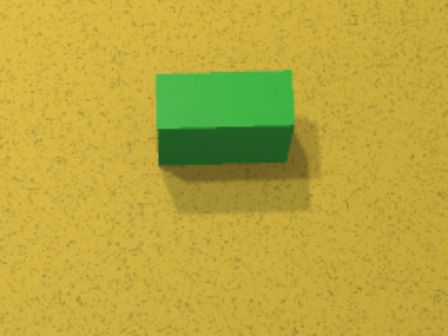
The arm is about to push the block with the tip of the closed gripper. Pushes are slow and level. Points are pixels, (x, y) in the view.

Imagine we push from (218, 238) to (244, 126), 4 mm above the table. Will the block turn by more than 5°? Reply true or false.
true

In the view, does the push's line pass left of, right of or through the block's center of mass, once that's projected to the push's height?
Right of it

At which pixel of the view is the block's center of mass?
(223, 119)

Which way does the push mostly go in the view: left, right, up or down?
up
